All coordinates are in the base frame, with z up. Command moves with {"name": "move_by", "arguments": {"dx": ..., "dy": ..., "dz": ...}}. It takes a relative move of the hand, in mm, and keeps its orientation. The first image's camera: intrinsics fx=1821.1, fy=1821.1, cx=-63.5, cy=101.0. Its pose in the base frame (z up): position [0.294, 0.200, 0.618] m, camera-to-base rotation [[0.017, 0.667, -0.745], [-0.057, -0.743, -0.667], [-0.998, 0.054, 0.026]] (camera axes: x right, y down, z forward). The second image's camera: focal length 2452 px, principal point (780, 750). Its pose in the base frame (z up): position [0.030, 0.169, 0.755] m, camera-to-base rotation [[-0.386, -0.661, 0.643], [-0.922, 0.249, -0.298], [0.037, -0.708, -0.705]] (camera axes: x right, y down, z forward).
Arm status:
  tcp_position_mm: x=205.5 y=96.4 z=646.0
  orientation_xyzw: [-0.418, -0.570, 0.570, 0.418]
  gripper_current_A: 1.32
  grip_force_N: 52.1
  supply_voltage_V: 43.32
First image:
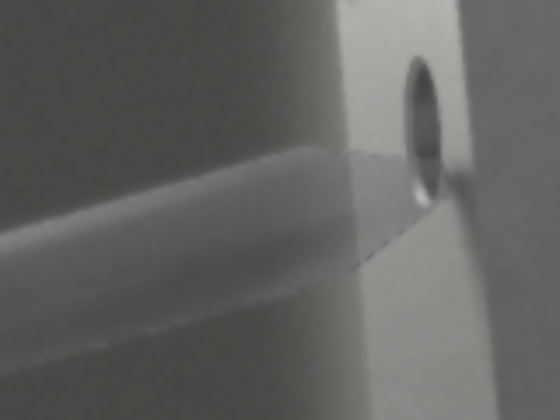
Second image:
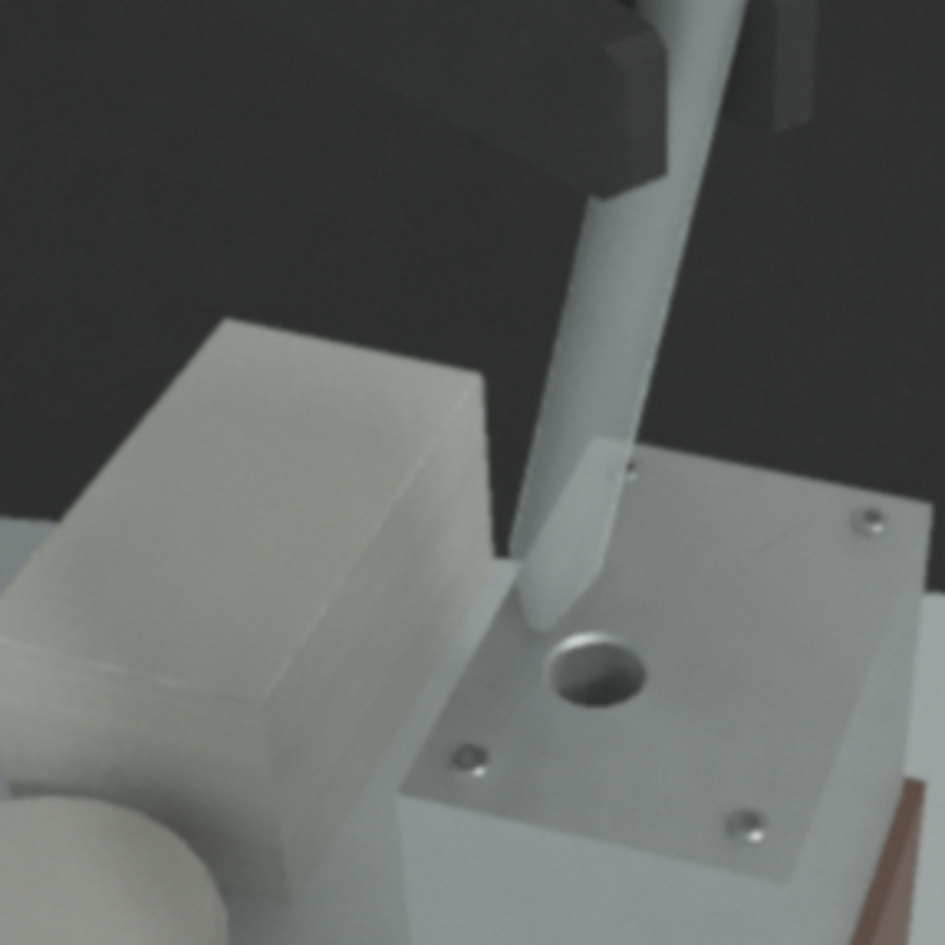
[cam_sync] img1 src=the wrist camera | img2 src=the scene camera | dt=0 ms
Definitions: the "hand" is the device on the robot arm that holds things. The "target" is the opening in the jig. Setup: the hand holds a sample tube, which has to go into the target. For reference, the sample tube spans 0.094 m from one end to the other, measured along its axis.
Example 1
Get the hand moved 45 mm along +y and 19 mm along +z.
{"name": "move_by", "arguments": {"dx": 0.0, "dy": 45.0, "dz": 19.0}}
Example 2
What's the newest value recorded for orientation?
[-0.418, -0.570, 0.570, 0.418]
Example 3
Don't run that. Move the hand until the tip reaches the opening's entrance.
{"name": "move_by", "arguments": {"dx": -8.0, "dy": -3.4, "dz": -0.5}}
